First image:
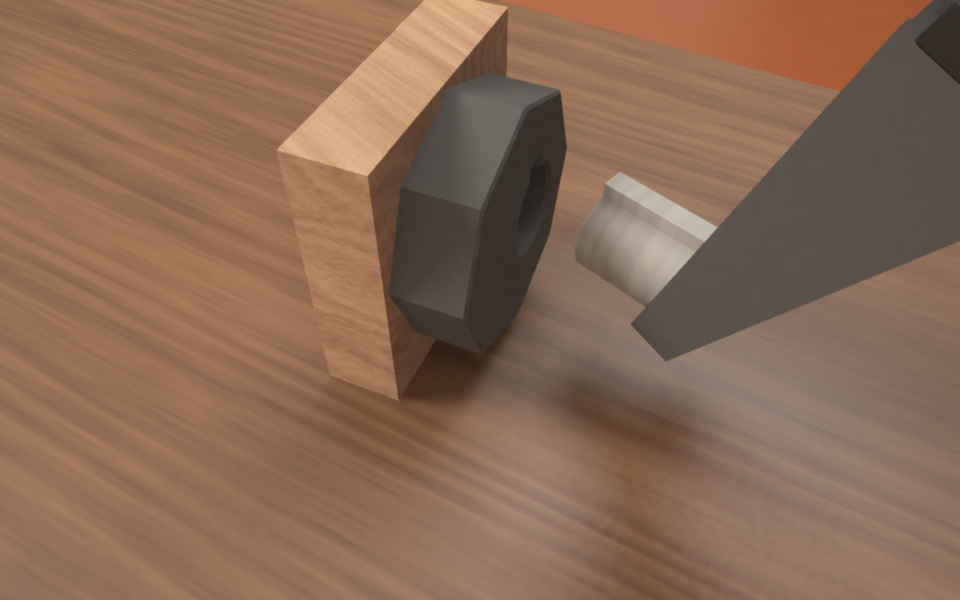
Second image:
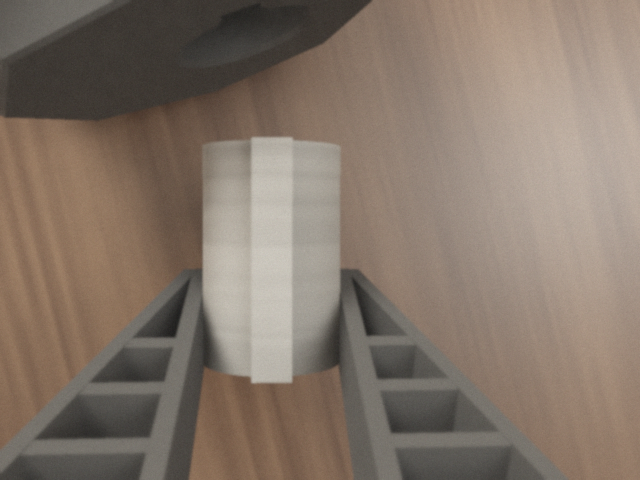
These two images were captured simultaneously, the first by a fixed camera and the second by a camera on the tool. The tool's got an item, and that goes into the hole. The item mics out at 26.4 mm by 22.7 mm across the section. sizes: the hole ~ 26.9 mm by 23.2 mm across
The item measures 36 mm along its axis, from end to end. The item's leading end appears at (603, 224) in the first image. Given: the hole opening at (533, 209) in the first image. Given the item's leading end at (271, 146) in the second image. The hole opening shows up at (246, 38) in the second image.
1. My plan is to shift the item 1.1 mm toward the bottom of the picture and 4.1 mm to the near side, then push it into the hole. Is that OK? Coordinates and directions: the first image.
No. That move goes the wrong way. Swing the item's rear end 15 deg toward the top of the picture and 13 deg to the far side, pivoting on its leading end. Shift the item 1.1 mm toward the bottom of the picture and 4.1 mm to the far side. Then guide it straight in.
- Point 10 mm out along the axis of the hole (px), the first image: (570, 219)
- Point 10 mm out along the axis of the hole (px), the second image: (266, 94)
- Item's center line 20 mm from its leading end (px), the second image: (271, 267)
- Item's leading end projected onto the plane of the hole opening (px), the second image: (232, 36)
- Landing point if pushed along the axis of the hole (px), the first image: (531, 204)
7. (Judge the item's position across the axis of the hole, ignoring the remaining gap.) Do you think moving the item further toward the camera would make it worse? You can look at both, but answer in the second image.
Yes
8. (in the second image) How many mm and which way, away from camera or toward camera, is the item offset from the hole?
3.8 mm toward the camera.
